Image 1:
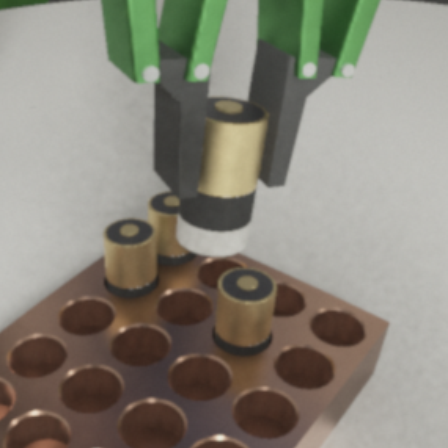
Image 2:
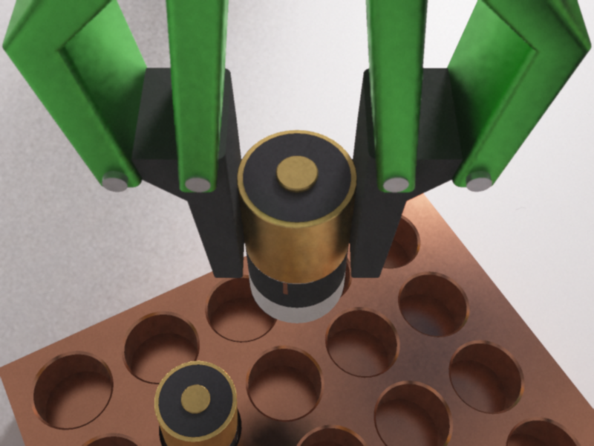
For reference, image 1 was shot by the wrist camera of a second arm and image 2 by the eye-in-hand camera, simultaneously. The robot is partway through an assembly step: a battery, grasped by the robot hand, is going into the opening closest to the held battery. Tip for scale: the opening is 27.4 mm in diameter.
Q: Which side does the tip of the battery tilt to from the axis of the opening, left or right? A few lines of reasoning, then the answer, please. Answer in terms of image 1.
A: Tip at x=212, y=237
50 mm back along its center line: x=228, y=109
If it were straight, that would be at x=219, y=111
The difference has a component of 8.8 px right
At about 3.15 px/mm, that's 8.8 / 3.15 = 2.8 mm
Its rear end leans asin(2.8 / 50) = 3° that way, so its tip points left
=> left
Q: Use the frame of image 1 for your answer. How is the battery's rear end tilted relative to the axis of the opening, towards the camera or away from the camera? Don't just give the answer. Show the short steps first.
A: If it were straight, the battery would be seen about 56° from end-on
It's seen about 58° from end-on
Its rear end leans 58 - 56 = 2° away from the camera, so its tip points towards the camera
=> away
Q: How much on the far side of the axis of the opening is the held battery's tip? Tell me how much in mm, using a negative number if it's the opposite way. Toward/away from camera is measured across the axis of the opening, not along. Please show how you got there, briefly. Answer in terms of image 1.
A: Image 1: tip at x=212, y=237, opening at x=200, y=376
Image 2: tip at x=296, y=280, opening at x=285, y=382
Let g be the gap along the axis, d the offset away from image 1's camera, and s the offset to the right in image 1
s ≈ 2.1 mm
In image 1 it looks 50.7 mm out along the axis: 0.68 g + 0.73 d = 50.7
In image 2 it looks 27.8 mm out along the axis: 0.33 g - 0.9 d + 0.29 s = 27.8
Solving: g = 76.8 mm, d = -2.1 mm
=> -2.1
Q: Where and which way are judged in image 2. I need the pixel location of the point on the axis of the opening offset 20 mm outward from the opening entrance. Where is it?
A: x=288, y=362
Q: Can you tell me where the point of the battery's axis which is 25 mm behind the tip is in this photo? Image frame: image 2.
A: x=296, y=234
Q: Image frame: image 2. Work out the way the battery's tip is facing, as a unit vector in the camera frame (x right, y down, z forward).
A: [0.00, 0.52, 0.85]
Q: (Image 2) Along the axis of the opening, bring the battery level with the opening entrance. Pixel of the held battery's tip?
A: x=282, y=375
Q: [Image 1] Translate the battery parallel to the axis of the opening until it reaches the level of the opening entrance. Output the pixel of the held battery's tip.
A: x=204, y=380
